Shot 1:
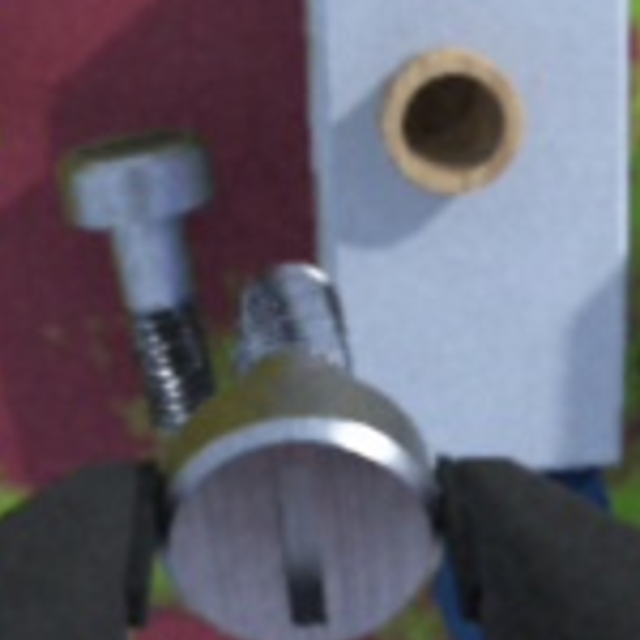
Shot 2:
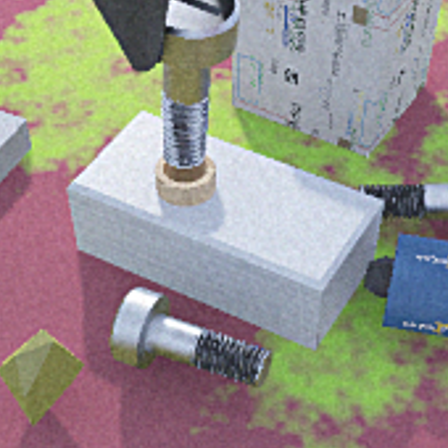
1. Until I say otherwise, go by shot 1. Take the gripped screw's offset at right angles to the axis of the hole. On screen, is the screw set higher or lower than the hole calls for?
lower
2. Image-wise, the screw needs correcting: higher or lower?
Higher
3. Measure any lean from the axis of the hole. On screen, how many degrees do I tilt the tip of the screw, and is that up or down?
5°, down
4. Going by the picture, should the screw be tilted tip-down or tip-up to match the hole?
tip-down
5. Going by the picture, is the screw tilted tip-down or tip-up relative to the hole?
tip-up
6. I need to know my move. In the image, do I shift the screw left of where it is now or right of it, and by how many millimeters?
Right of it, 22 mm
